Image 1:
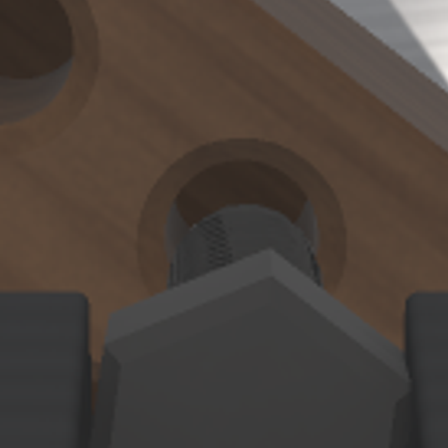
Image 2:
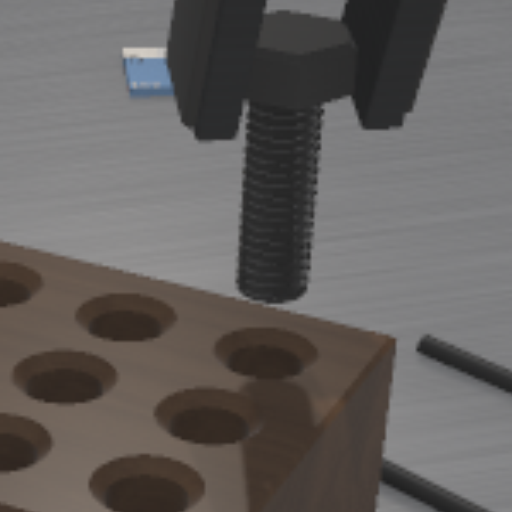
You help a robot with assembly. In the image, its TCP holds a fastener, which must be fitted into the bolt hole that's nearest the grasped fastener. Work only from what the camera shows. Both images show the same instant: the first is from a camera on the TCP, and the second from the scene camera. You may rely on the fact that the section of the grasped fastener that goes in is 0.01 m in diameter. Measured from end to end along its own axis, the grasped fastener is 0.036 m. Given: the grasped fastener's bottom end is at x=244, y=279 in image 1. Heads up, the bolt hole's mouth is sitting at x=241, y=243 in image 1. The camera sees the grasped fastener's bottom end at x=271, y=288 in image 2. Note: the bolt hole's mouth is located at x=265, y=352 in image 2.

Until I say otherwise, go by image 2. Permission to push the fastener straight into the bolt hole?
Yes. It's lined up and straight, so push it straight in.
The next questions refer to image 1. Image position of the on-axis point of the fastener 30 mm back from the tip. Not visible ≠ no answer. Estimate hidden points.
x=246, y=423
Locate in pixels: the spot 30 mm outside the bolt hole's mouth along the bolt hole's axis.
x=244, y=372
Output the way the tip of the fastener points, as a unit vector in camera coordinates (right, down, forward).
[0.01, -0.01, 1.00]
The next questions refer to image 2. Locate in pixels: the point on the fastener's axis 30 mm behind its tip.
x=287, y=78
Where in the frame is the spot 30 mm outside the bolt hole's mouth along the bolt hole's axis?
x=281, y=151
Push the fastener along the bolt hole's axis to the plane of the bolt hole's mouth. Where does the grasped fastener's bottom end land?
x=266, y=352
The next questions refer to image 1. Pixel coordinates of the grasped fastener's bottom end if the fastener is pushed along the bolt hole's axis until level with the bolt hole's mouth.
x=244, y=242
